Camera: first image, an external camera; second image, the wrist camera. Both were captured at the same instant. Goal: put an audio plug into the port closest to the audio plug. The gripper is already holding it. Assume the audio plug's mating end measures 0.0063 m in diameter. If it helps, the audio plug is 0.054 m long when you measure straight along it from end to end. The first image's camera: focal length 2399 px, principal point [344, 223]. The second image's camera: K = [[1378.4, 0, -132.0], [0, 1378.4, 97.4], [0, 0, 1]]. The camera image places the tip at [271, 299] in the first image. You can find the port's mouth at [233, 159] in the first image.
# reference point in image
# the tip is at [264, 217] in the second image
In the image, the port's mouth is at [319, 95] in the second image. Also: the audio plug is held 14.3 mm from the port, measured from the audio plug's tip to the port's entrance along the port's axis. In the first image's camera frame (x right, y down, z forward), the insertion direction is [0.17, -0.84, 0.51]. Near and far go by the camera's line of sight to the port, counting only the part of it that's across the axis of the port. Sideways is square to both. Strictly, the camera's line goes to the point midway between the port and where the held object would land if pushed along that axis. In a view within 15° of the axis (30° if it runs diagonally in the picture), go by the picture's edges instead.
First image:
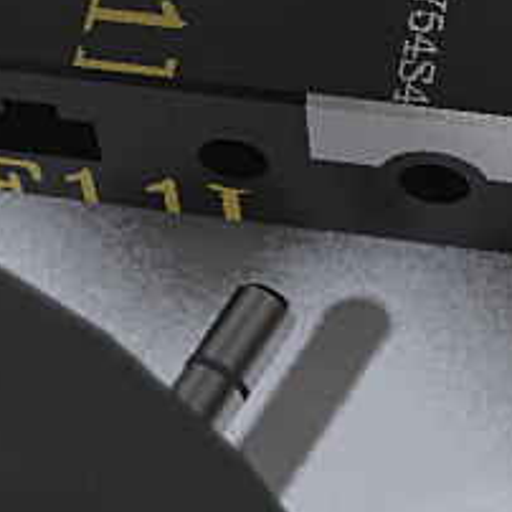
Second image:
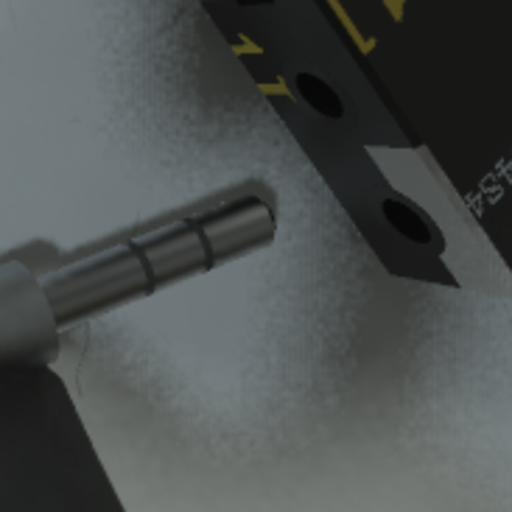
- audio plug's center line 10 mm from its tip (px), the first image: [213, 385]
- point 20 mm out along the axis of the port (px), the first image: [190, 343]
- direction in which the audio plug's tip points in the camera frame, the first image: [0.51, -0.75, 0.42]
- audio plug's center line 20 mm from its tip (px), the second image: [112, 279]
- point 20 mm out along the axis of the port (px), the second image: [200, 208]
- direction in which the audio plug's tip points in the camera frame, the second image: [0.91, -0.31, 0.27]
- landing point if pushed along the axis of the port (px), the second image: [347, 137]
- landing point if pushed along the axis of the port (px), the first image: [299, 168]
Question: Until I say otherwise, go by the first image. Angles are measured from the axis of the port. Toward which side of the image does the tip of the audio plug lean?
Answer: Right
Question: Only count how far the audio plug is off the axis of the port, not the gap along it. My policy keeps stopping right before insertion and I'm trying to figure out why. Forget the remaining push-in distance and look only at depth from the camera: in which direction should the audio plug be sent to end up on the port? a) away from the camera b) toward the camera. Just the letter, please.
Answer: a
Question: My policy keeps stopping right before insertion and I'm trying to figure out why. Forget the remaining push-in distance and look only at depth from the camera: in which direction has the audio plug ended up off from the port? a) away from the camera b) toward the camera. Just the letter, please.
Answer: b
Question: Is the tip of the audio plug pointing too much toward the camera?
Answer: Yes
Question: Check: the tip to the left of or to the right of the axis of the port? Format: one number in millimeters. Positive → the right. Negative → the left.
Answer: 6.3
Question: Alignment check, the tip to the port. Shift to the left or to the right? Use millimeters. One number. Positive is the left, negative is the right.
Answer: 6.3
